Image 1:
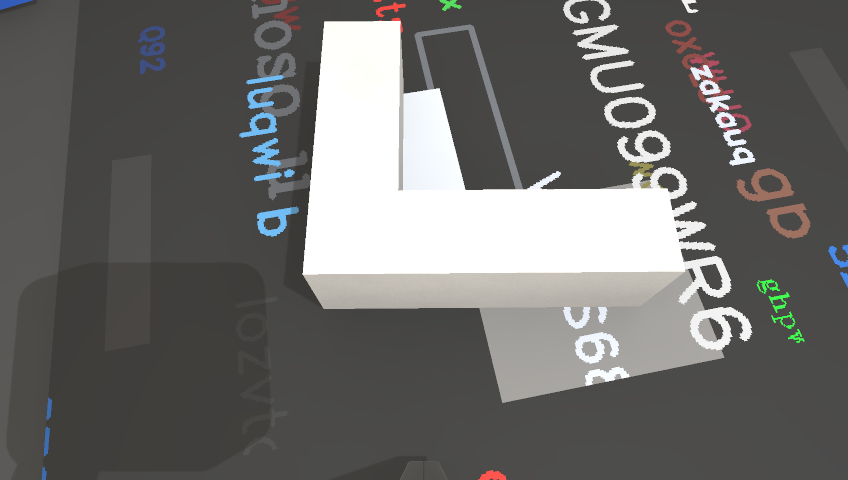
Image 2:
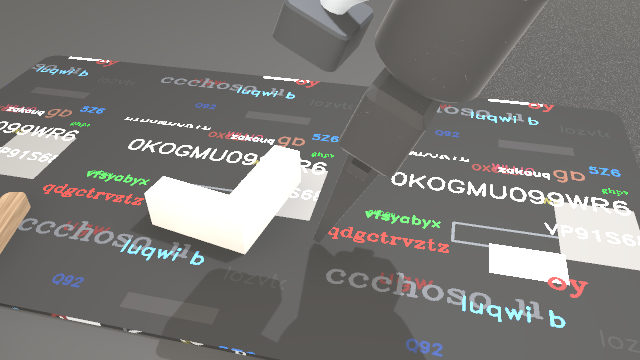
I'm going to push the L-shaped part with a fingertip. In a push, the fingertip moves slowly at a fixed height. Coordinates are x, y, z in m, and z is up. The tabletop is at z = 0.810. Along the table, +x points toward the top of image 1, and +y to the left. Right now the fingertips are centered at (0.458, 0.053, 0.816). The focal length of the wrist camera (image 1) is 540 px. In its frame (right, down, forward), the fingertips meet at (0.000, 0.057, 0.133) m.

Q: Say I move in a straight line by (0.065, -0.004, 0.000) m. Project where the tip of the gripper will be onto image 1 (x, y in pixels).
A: (436, 229)

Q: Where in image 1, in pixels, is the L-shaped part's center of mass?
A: (435, 202)

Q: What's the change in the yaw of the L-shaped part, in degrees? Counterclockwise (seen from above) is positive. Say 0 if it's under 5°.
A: 0
